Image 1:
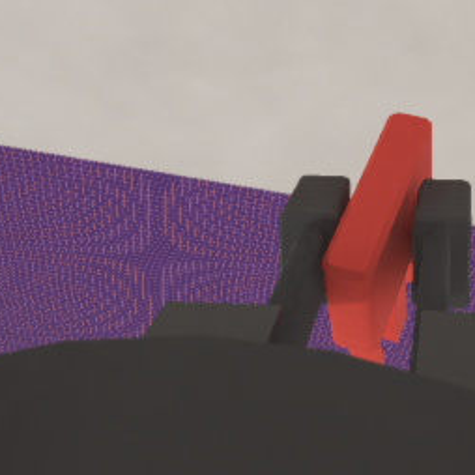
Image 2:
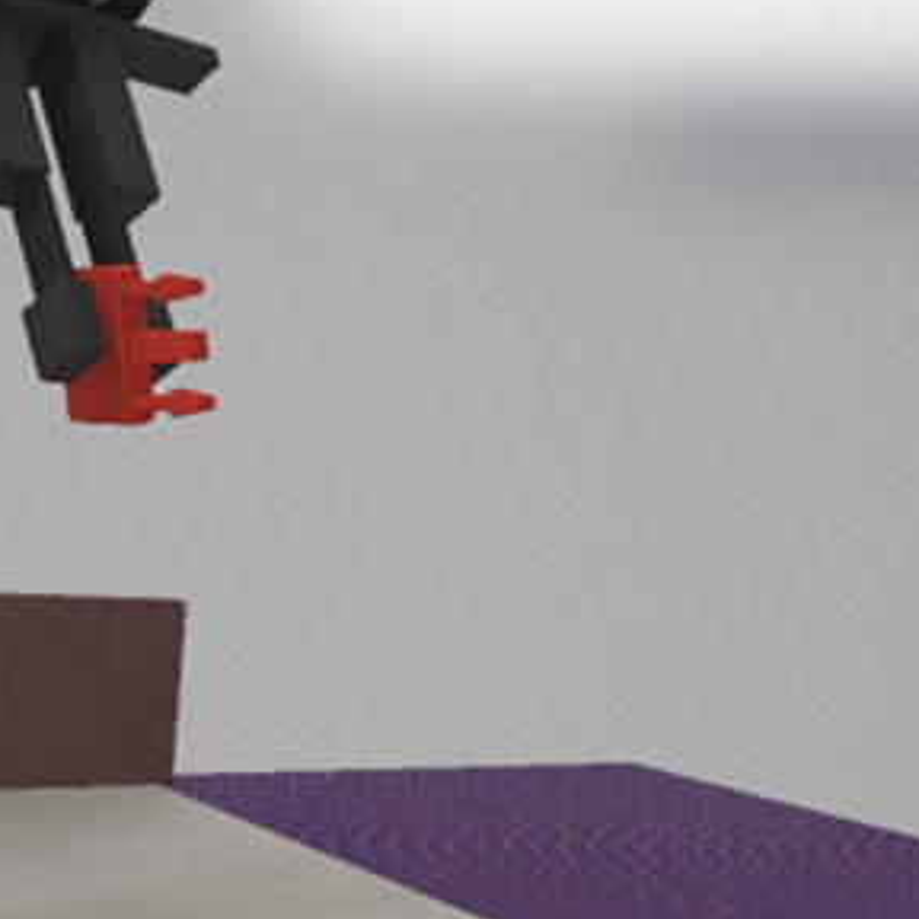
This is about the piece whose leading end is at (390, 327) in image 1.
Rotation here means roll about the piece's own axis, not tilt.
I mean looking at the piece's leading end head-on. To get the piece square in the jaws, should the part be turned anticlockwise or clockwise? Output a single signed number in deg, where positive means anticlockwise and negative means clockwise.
-14

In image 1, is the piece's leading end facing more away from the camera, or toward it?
away

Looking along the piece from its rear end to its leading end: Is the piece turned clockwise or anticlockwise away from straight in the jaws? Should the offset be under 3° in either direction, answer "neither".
clockwise
